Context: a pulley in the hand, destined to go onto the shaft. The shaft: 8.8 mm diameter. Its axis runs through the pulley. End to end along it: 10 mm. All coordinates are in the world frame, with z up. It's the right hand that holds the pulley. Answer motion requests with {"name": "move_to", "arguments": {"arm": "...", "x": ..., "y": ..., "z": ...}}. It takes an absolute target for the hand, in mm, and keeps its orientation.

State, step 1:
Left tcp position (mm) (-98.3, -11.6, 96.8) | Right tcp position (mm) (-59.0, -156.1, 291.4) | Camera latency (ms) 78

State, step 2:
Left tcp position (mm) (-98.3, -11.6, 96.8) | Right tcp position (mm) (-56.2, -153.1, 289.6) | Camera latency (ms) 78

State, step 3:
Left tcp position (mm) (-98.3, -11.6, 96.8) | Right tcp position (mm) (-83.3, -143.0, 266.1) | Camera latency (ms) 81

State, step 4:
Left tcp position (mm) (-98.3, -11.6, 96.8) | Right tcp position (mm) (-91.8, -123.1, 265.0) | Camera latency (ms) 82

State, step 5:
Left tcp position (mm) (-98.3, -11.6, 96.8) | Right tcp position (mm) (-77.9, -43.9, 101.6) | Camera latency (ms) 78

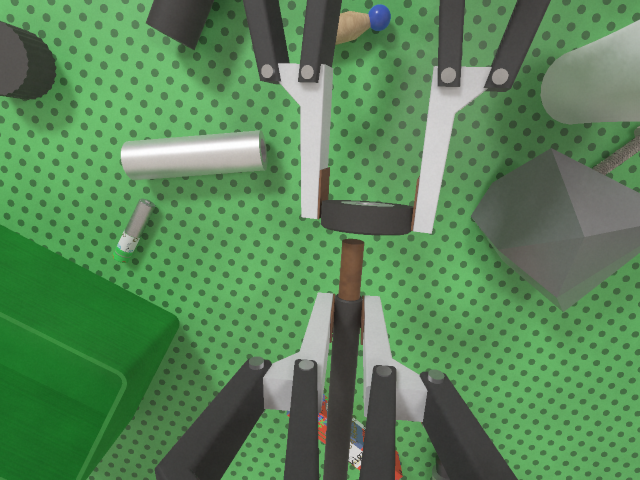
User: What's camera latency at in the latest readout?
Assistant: 78 ms
